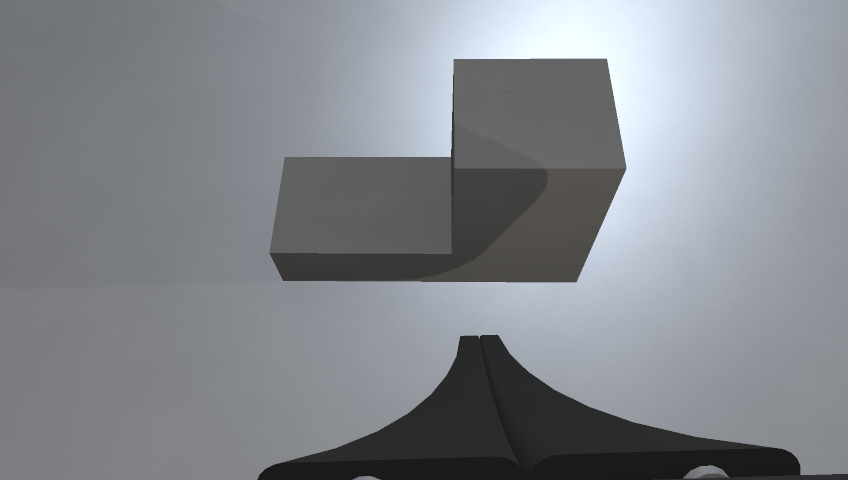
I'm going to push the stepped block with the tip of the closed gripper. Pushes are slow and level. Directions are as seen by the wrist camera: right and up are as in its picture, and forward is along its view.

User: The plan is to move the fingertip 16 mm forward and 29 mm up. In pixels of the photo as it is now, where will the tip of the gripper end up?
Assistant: (474, 218)

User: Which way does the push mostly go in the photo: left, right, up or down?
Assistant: up

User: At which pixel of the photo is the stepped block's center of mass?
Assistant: (472, 193)

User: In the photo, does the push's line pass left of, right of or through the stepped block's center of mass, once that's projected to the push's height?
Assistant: Through it

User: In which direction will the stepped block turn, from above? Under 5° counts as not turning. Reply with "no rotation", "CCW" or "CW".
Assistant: no rotation

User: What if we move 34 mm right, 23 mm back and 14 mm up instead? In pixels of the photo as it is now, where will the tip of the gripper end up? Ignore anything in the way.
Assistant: (690, 295)

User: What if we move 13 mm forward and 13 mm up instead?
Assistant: (474, 286)
